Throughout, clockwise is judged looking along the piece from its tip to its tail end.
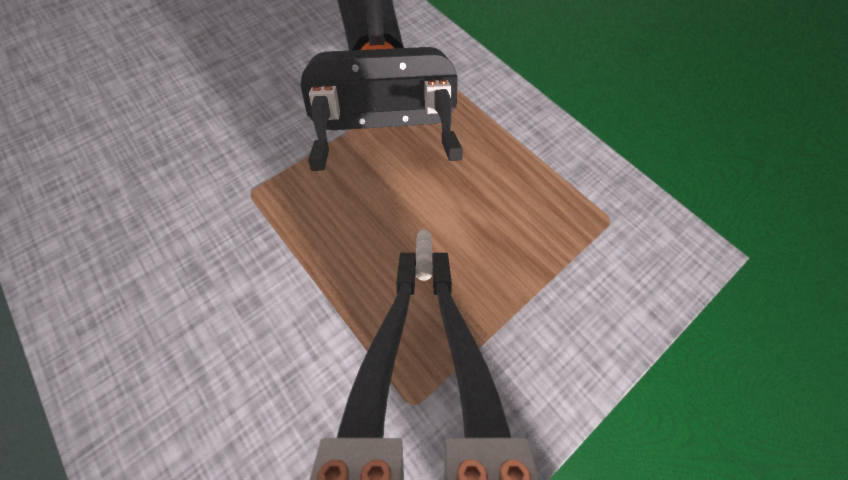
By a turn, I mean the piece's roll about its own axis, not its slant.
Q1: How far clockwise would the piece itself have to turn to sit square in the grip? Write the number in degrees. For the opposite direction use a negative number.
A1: 4

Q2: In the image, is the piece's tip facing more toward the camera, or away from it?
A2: Away
